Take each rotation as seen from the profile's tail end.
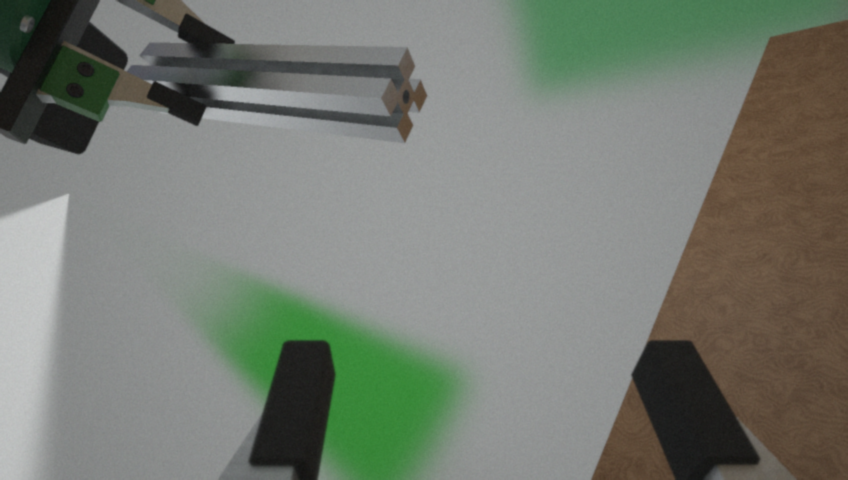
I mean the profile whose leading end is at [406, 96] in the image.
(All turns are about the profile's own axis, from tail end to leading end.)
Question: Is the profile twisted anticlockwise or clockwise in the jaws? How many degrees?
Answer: Anticlockwise, 11 degrees
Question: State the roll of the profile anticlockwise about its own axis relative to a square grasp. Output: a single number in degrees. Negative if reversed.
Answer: 11
